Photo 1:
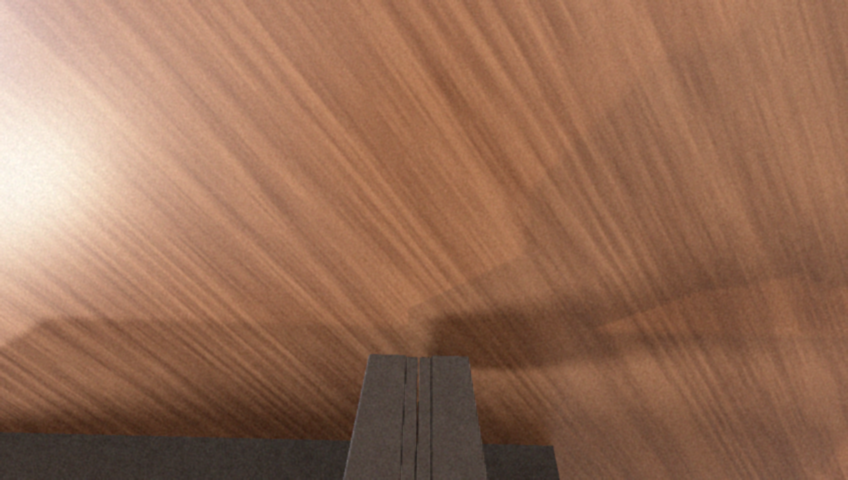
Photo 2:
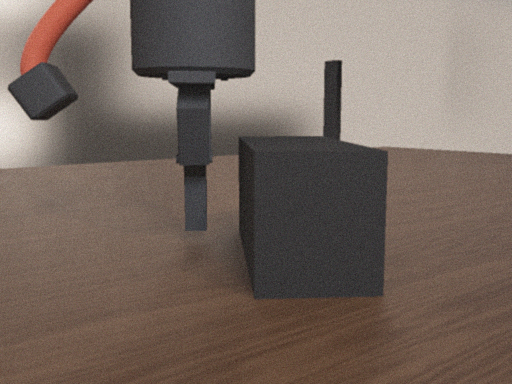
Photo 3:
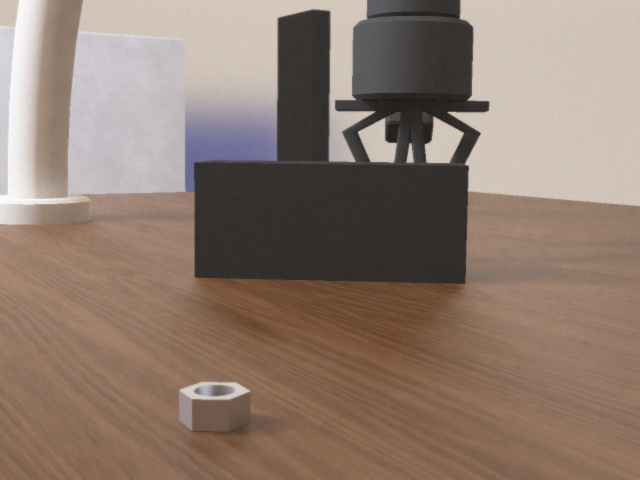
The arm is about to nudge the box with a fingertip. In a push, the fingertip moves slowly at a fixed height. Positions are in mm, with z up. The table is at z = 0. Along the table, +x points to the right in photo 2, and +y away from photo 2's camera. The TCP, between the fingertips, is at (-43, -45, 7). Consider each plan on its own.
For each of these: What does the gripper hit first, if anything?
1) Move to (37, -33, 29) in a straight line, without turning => The box
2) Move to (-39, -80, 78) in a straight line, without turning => Nothing
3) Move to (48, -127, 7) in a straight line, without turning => The box
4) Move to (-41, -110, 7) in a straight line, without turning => Nothing
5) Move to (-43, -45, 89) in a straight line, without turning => Nothing
